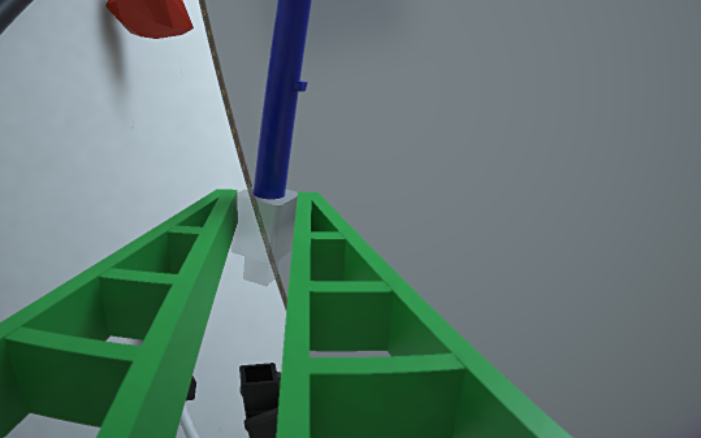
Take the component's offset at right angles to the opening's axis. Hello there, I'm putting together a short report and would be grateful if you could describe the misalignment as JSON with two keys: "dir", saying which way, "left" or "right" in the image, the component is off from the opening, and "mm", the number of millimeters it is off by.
{"dir": "right", "mm": 2.5}
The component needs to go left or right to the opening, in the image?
Left
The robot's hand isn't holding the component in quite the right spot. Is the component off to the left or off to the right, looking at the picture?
It's off to the right.
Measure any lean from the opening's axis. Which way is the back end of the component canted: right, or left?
It's canted right.
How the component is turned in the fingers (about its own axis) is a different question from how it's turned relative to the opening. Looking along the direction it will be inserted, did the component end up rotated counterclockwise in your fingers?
No
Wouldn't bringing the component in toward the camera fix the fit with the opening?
Yes
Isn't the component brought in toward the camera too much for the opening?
No
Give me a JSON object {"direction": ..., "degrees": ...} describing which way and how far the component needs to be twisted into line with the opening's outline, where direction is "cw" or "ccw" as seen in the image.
{"direction": "ccw", "degrees": 30.3}
